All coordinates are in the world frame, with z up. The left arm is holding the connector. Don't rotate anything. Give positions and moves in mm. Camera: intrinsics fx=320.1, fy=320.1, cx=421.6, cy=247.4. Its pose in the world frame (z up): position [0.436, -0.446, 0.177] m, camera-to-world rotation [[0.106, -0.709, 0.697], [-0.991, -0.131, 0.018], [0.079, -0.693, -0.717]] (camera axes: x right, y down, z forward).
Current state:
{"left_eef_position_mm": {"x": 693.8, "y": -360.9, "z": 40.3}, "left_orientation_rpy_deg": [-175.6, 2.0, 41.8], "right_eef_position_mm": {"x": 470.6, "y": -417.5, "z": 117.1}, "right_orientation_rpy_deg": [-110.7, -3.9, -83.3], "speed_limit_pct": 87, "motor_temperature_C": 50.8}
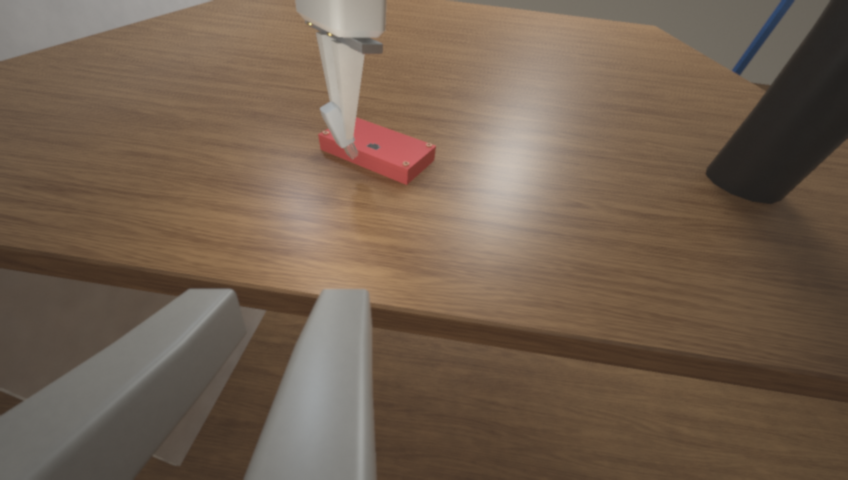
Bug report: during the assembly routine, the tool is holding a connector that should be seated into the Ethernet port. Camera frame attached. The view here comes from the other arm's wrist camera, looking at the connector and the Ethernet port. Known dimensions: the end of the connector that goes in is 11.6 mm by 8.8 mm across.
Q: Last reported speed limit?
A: 87%

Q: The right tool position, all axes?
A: {"x": 470.6, "y": -417.5, "z": 117.1}
